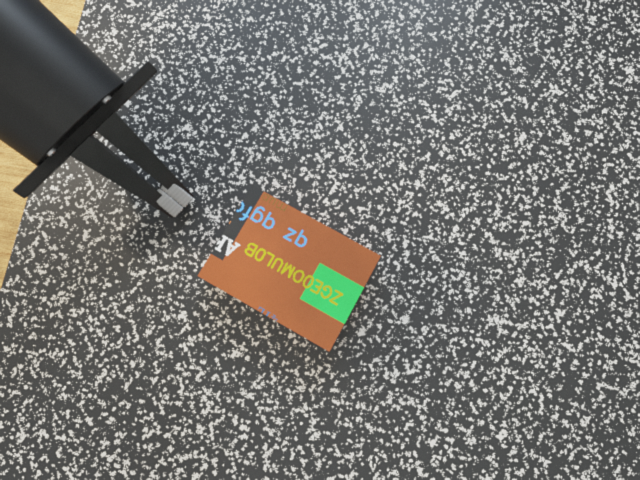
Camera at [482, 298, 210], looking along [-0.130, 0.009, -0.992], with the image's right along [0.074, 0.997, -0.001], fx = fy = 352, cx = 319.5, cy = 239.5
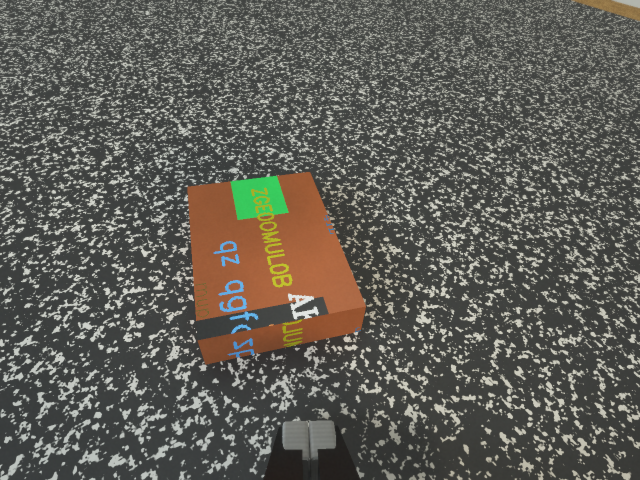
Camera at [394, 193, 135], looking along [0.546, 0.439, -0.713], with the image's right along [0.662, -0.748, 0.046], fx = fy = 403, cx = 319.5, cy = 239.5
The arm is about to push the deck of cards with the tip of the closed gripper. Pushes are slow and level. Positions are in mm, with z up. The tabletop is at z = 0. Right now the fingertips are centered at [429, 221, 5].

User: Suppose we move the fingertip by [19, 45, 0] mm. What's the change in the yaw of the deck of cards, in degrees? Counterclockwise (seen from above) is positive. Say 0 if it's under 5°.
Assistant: -10

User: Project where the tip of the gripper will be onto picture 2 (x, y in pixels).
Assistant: [255, 311]

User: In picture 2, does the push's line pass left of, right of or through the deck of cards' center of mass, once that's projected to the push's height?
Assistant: Left of it
